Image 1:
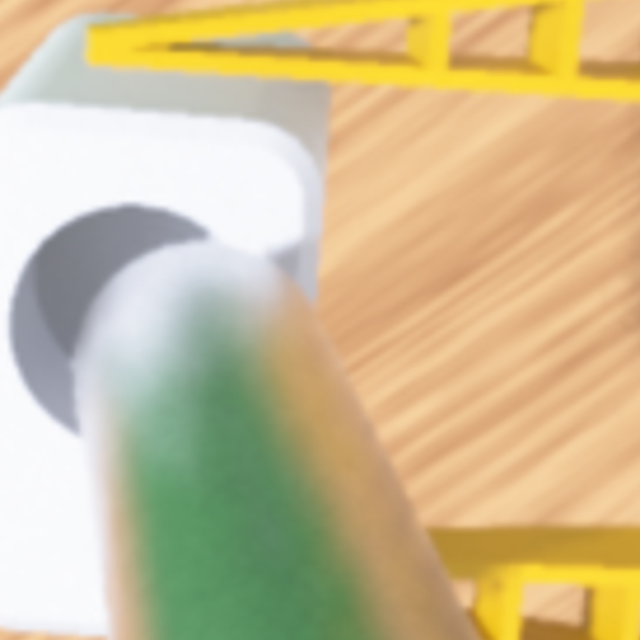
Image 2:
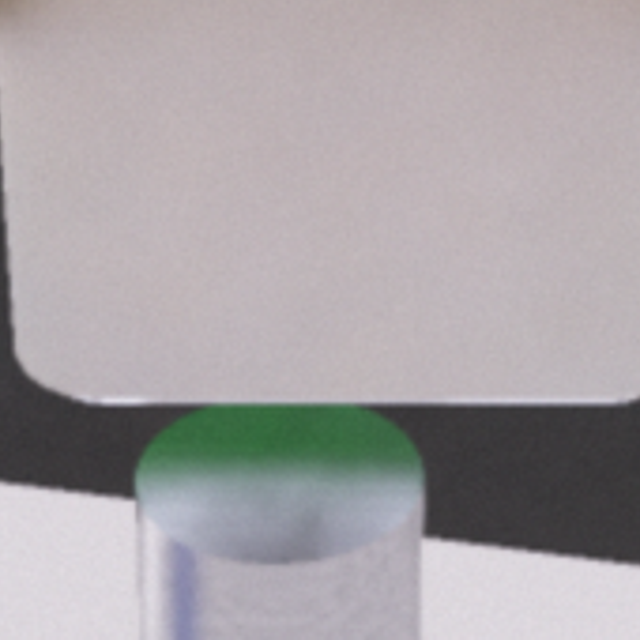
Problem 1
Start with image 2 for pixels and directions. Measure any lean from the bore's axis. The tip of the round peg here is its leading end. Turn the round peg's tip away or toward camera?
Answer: toward

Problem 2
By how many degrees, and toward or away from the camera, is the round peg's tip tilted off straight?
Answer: 8 degrees, away from the camera.

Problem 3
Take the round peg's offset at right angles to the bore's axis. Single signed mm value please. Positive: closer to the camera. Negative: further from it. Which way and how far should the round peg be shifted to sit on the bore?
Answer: -5.4

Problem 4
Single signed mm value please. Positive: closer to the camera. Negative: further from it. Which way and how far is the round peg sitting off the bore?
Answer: 5.4
